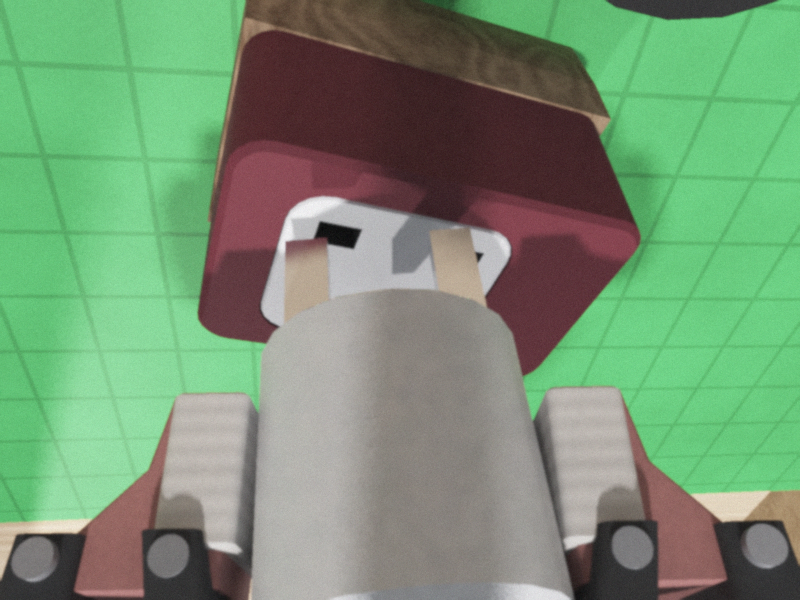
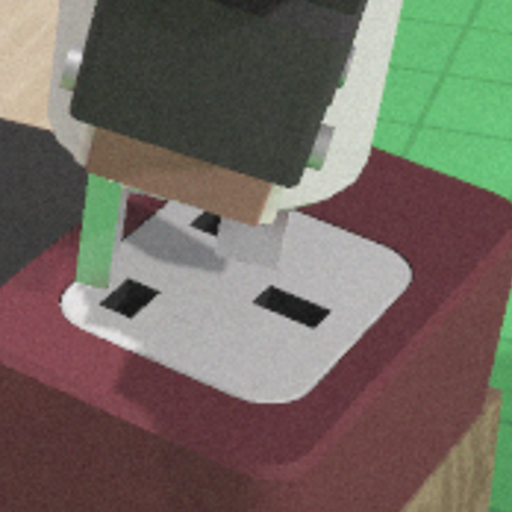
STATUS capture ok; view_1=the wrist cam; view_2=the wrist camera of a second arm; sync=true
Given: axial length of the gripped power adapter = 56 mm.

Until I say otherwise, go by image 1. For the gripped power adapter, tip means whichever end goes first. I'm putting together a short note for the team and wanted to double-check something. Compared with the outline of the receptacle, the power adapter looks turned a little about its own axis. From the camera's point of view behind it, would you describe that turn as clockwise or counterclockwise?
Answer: Counterclockwise
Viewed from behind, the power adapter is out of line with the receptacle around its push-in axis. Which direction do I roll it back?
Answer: Clockwise
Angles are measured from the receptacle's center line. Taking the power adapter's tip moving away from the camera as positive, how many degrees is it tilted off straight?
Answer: -2.0°
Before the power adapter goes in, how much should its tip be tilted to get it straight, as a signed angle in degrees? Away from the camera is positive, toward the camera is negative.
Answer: +2.0°
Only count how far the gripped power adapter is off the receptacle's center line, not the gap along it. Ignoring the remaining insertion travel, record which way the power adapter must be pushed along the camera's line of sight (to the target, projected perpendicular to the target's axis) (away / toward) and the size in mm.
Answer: Away, 6.9 mm
